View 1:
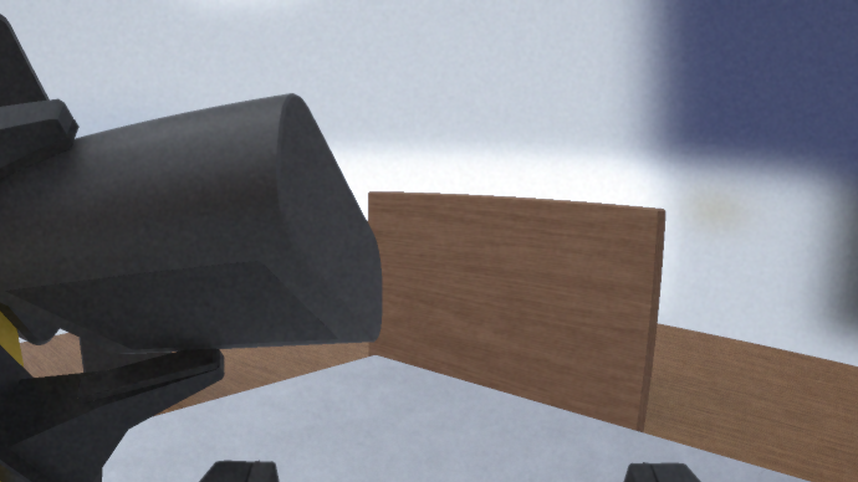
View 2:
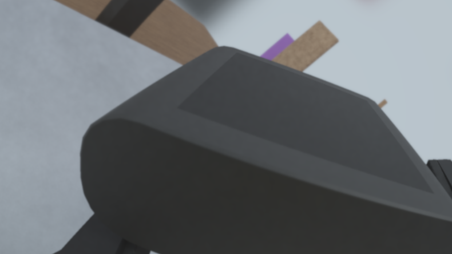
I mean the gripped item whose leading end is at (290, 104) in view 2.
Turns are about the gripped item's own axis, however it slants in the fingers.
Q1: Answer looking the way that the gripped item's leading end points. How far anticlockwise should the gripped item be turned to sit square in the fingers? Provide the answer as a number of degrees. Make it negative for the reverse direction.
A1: 20
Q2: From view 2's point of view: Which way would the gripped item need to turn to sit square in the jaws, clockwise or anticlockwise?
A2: anticlockwise
